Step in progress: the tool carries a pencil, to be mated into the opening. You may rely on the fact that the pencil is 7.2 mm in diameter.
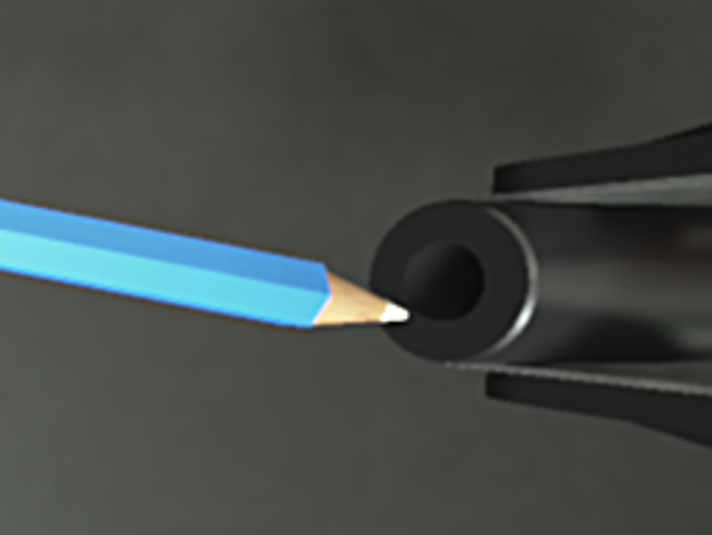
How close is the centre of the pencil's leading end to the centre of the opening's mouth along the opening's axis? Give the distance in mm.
9.4 mm
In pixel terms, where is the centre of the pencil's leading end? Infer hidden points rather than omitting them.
(403, 314)
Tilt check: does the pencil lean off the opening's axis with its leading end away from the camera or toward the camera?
toward
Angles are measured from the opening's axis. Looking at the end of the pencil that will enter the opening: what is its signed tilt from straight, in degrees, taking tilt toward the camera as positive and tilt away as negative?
7°
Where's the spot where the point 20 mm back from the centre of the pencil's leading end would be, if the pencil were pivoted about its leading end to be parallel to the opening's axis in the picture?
(225, 314)
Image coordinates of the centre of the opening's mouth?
(442, 282)
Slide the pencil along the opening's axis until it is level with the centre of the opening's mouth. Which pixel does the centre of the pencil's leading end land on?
(483, 314)
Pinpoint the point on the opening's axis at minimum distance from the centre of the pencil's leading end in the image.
(365, 281)
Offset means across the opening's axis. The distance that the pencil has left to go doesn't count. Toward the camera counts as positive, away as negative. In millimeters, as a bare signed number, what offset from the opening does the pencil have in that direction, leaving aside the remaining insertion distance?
4.2
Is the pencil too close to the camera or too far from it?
Too close
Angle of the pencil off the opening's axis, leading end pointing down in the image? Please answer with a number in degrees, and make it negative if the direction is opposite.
11
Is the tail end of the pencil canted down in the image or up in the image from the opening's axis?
up
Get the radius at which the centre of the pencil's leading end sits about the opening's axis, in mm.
5.4
